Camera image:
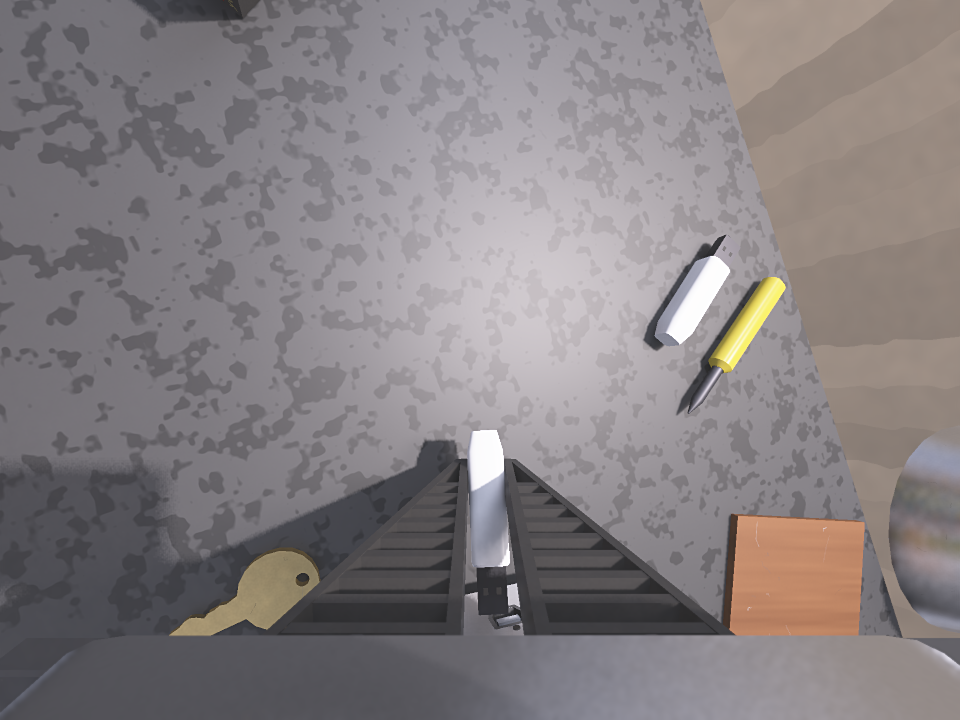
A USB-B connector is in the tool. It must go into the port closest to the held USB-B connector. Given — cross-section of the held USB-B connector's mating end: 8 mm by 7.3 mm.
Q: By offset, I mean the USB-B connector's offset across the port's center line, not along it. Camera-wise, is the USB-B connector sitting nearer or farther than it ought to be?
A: nearer
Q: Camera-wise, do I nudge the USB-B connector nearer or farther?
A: farther
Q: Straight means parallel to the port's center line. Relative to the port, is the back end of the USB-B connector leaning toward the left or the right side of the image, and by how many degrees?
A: Toward the right side, 2 degrees
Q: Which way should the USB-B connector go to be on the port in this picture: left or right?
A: right
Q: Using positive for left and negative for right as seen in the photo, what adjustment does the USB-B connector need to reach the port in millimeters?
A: -3.9 mm
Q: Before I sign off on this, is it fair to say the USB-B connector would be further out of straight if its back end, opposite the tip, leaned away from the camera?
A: Yes
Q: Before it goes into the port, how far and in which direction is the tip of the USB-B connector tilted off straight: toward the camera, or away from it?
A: 14° toward the camera
